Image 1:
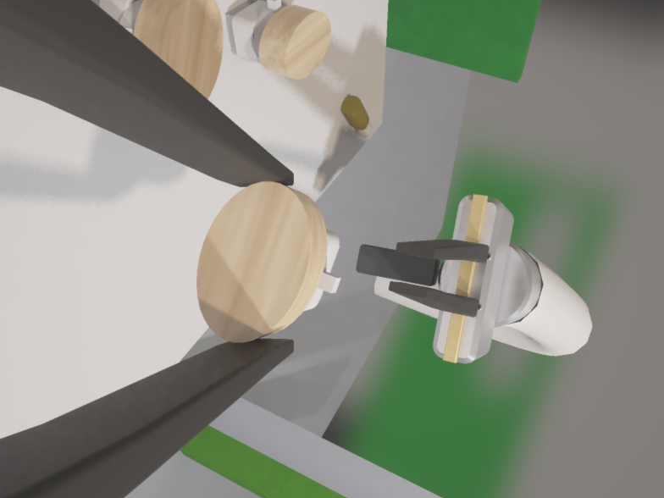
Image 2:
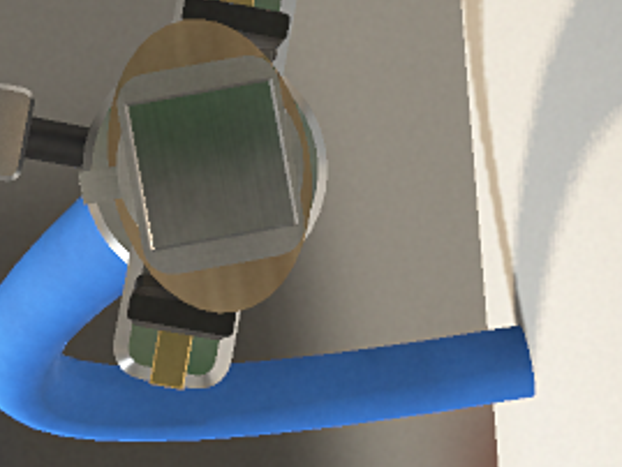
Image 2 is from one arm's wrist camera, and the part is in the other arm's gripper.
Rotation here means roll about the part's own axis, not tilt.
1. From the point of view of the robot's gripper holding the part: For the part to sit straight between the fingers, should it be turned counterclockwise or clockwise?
counterclockwise
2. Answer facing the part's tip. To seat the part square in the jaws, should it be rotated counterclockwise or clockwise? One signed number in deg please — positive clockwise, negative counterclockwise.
21
